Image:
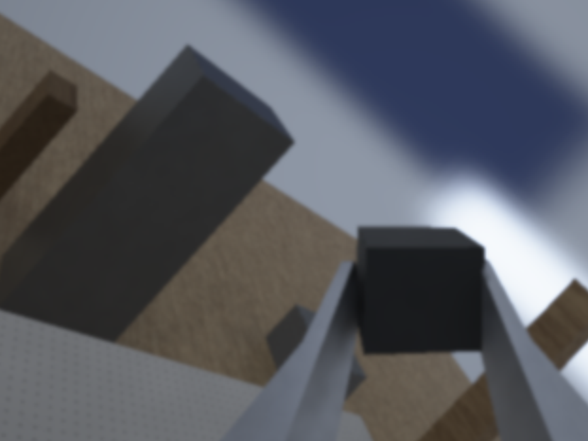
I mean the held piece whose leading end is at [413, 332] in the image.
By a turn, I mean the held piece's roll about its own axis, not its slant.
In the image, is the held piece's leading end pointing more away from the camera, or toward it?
Away
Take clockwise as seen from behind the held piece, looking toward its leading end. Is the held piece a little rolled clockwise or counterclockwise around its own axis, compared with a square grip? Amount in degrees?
10 degrees counterclockwise
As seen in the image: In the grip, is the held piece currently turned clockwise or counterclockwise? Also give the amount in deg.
10 degrees counterclockwise
